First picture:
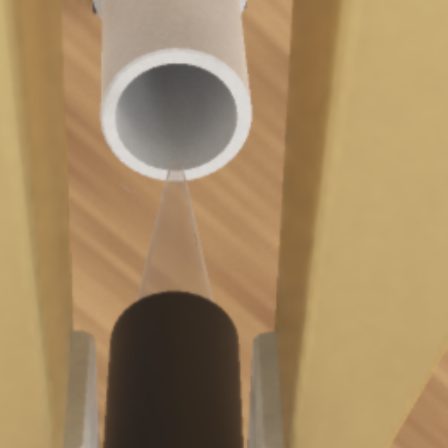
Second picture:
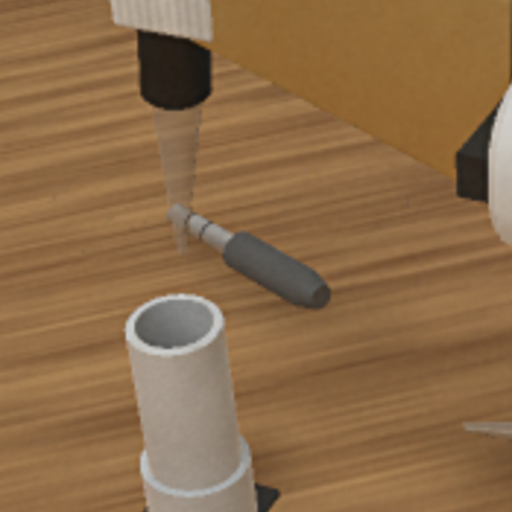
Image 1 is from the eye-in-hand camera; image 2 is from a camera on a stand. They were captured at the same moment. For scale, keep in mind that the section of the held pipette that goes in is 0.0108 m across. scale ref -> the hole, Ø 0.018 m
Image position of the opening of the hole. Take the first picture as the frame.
(176, 118)
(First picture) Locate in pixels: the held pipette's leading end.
(176, 170)
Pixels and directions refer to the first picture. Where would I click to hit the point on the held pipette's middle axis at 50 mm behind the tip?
(174, 392)
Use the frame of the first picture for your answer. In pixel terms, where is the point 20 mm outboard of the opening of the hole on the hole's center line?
(180, 196)
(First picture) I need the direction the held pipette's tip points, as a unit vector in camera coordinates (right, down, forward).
[0.00, -0.65, 0.76]
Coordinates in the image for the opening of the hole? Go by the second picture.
(173, 323)
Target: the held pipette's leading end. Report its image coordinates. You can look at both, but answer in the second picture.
(182, 251)
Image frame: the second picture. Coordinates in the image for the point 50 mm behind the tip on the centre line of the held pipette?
(174, 51)
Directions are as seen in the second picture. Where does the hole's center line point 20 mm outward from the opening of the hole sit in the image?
(162, 251)
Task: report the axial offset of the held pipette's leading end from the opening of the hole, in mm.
21 mm
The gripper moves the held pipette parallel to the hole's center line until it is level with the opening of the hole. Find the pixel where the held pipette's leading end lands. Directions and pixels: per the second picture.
(193, 326)
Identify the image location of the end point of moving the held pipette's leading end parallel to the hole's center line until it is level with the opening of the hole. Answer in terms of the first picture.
(172, 89)
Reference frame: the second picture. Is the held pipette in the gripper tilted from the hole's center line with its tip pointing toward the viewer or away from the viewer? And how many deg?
Away, 1 degree
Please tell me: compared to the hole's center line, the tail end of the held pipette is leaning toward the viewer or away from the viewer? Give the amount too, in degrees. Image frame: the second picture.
Toward, 1 degree
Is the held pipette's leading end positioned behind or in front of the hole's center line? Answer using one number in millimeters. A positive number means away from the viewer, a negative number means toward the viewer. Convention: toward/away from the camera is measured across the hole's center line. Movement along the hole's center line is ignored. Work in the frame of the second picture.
-2
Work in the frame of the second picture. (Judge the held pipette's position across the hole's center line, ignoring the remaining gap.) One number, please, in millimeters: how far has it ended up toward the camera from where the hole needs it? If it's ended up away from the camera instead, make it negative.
+2 mm
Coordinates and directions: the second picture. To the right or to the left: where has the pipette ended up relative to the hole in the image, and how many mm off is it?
To the right, 4 mm
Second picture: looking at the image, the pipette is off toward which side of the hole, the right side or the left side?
the right side
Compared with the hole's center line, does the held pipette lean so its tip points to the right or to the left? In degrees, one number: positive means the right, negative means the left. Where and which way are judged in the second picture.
-5
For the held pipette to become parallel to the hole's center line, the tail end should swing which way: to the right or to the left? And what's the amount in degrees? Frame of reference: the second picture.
Left, 5 degrees
